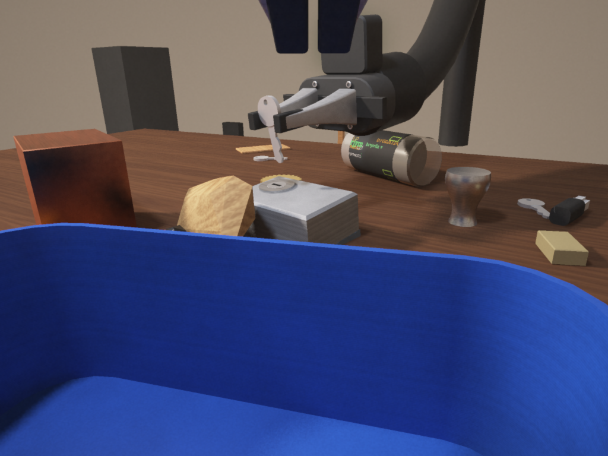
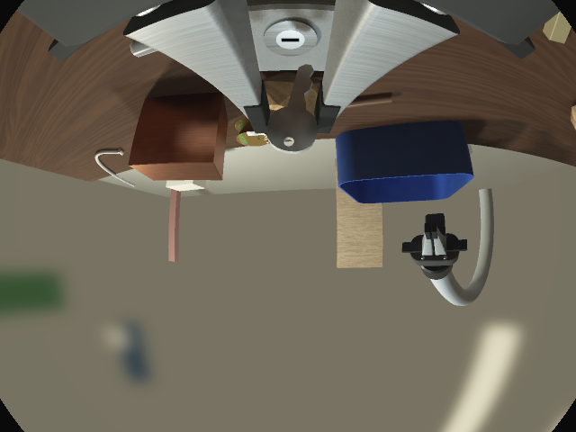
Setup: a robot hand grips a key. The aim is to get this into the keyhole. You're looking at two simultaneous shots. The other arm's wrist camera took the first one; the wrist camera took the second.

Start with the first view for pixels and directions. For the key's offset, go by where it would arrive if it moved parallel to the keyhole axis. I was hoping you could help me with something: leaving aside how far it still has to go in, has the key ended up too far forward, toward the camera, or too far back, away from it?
forward

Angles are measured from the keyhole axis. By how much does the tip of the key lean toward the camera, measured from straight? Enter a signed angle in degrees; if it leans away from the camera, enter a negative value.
11°

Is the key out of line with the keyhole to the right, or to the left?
right

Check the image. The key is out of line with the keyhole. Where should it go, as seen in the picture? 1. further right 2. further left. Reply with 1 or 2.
2

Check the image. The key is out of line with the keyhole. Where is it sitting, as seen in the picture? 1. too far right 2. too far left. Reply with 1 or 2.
1

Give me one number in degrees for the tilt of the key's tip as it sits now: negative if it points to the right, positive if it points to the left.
-7°
